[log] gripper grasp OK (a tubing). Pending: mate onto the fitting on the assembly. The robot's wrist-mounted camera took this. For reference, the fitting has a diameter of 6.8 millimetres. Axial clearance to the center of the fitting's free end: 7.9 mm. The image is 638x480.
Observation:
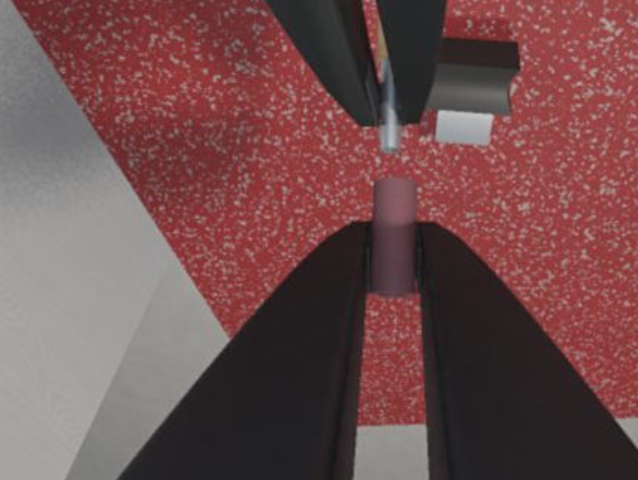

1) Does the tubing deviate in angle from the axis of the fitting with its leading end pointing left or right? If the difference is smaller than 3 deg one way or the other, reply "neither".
neither
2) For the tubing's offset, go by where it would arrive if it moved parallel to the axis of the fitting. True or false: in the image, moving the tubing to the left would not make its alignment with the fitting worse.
True
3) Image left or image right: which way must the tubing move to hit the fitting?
Image left
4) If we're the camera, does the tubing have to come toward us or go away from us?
toward us
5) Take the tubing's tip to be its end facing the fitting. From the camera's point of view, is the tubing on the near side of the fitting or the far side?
The far side.
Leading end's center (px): (395, 183)
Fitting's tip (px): (390, 150)
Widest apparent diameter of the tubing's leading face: 44 px
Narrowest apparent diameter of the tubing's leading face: 13 px
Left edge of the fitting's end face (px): (380, 150)
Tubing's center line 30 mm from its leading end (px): (392, 293)
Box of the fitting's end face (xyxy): [380, 147, 400, 154]
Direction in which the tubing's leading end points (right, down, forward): [0.03, -0.95, 0.30]
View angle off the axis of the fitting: 68.6 deg
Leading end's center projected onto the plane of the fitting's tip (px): (395, 156)
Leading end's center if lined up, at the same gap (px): (389, 178)
